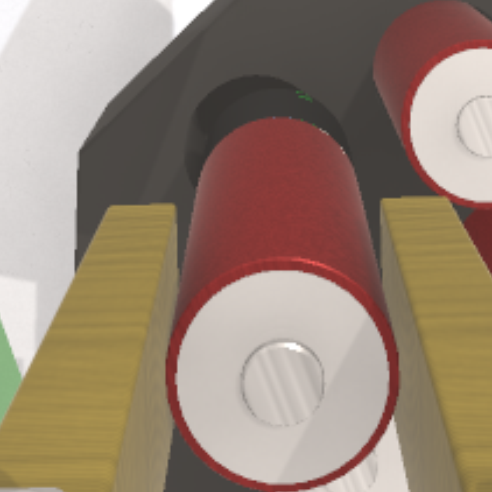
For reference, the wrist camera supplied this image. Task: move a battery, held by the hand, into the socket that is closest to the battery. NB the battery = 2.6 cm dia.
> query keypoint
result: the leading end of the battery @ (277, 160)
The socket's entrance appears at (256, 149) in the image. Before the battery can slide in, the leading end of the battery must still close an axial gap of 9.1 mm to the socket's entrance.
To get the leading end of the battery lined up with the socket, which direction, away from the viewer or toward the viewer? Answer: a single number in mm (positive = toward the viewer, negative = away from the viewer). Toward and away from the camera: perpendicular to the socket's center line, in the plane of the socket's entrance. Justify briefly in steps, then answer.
Tip at (277, 160), socket at (256, 149)
Gap along the axis ≈ 9.1 mm
Pushed straight in, it lands at (276, 140)
Its miss has a component of 9.2 px toward the viewer
Scale that way ≈ 5.4 px/mm
Offset = 9.2 / 5.4 = 1.7 mm
Answer: -1.7

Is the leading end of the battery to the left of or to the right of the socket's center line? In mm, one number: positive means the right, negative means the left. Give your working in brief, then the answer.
Tip at (277, 160), socket at (256, 149)
Gap along the axis ≈ 9.1 mm
Pushed straight in, it lands at (276, 140)
Its miss has a component of 19.8 px to the right
Scale that way ≈ 5.28 px/mm
Offset = 19.8 / 5.28 = 3.8 mm
Answer: 3.8

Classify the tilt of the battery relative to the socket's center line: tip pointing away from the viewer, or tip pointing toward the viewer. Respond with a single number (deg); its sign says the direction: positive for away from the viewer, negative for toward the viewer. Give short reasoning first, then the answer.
If it were straight, the battery would be seen about 23° from end-on
It's seen about 25° from end-on
Its back end leans 25 - 23 = 2° away from the viewer, so its tip points toward the viewer
Answer: -2
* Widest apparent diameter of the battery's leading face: 147 px
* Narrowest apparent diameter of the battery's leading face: 145 px
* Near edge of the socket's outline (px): (257, 75)
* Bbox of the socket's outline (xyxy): [183, 75, 329, 224]
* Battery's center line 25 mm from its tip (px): (279, 243)
